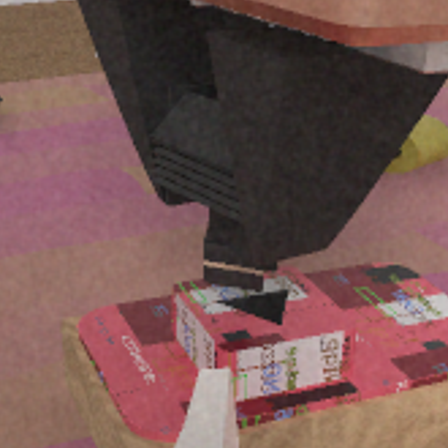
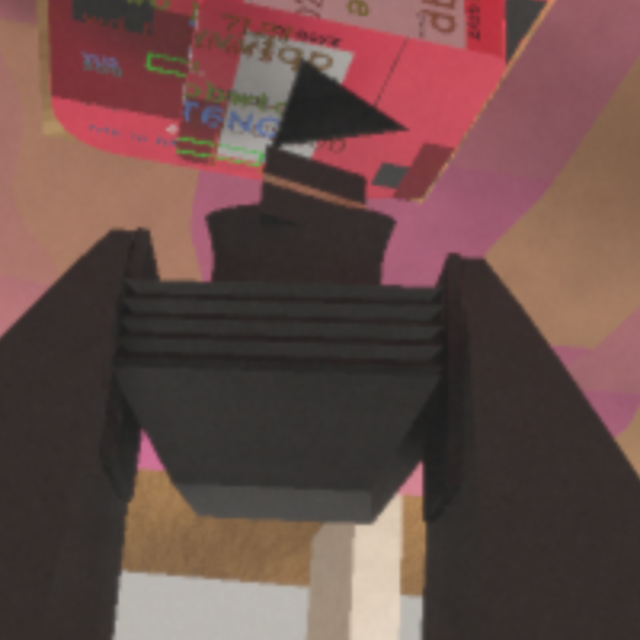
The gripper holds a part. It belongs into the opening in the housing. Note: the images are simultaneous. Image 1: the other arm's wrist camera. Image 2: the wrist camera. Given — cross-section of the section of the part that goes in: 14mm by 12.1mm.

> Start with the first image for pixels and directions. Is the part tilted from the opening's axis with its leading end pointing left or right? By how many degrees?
0°

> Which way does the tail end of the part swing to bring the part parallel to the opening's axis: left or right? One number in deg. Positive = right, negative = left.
0
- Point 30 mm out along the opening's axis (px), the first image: [266, 179]
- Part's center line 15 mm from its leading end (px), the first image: [240, 218]
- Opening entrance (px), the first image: [261, 304]
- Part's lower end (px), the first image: [239, 280]
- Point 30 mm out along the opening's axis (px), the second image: [312, 333]
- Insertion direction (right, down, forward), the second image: [0.06, -0.91, 0.42]

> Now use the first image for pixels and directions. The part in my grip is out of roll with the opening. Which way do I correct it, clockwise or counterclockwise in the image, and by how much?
Clockwise, by 17°.
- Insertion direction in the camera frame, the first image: [-0.10, 0.88, 0.46]
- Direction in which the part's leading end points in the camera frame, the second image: [0.06, -0.91, 0.41]
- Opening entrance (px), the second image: [327, 113]
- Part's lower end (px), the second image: [303, 174]
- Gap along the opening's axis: 6.2 mm
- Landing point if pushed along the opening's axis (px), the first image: [238, 305]
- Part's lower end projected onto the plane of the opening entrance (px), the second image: [307, 134]
